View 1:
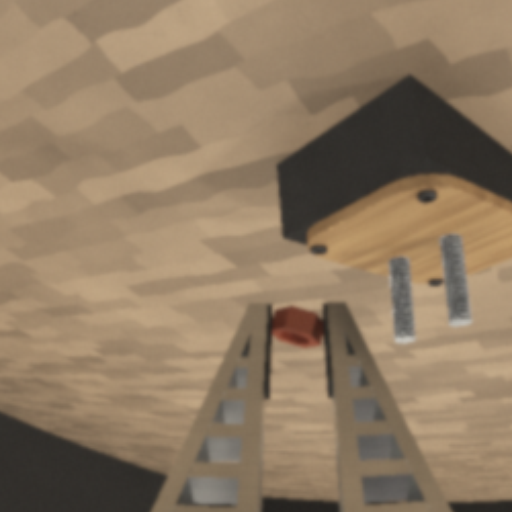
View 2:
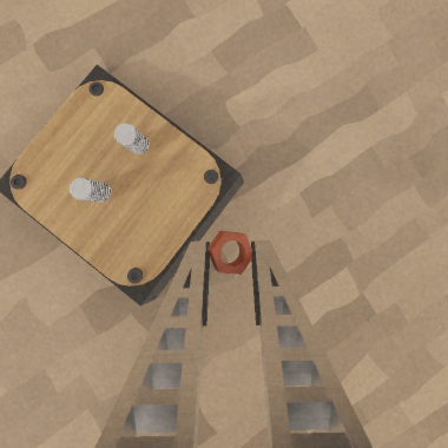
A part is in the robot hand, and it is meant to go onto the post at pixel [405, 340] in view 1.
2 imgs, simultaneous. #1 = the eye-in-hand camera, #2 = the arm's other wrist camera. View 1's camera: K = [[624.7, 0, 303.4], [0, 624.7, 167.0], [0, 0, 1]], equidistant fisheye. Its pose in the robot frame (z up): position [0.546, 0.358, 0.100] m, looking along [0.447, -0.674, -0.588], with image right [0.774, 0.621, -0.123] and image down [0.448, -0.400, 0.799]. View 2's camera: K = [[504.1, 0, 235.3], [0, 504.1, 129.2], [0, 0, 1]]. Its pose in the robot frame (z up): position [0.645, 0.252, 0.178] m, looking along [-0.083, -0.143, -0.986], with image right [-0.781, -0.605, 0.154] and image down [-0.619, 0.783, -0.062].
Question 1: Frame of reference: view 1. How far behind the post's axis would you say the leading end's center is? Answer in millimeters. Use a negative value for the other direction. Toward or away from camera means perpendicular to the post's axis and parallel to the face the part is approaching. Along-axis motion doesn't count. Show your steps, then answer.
View 1: leading end at (300, 316), post at (405, 340)
View 2: leading end at (227, 250), post at (124, 133)
Let g be the gap along the axis, d the offset away from view 1's camera, and s the offset to the right in view 1
s ≈ -23.8 mm
In view 1 it looks -6.6 mm out along the axis: 0.97 g + 0.23 d + 0.02 s = -6.6
In view 2 it looks 6.9 mm across the axis (down is positive): -0.71 d + 0.7 s = 6.9
Solving: g = 1.6 mm, d = -33.2 mm
Answer: -33.2
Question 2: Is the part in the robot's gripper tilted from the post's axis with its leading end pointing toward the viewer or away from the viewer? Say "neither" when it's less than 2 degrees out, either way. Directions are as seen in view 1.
Away
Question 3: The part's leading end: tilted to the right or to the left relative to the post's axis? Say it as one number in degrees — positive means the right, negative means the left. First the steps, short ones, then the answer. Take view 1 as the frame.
Leading end at (300, 316)
10 mm back along its center line: (288, 360)
If it were straight, that would be at (301, 362)
The difference has a component of 12.8 px to the left
At about 4.9 px/mm, that's 12.8 / 4.9 = 2.6 mm
Its tail end leans asin(2.6 / 10) = 15° that way, so its leading end points to the right
Answer: +15
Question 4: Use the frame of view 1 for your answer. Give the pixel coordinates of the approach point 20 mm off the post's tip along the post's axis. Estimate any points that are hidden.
(410, 416)
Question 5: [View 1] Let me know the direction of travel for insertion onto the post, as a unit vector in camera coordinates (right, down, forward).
[-0.02, -0.87, 0.50]
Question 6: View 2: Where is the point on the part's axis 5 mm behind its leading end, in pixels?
(233, 253)
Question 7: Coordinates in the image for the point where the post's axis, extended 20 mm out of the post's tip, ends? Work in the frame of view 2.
(106, 118)
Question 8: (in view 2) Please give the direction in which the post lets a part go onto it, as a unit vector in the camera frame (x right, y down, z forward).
[-0.01, 0.17, 0.99]
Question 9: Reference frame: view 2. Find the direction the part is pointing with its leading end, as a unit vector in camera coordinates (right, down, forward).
[-0.28, 0.09, 0.95]
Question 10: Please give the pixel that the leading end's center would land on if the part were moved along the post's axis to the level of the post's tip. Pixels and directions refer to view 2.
(227, 250)
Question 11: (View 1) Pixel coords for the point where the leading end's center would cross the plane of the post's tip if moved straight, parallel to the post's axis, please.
(300, 308)
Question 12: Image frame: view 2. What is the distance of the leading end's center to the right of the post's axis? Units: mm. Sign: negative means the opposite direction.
+27.4
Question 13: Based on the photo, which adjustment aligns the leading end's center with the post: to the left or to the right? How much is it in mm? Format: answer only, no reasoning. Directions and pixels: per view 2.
27.4 mm left
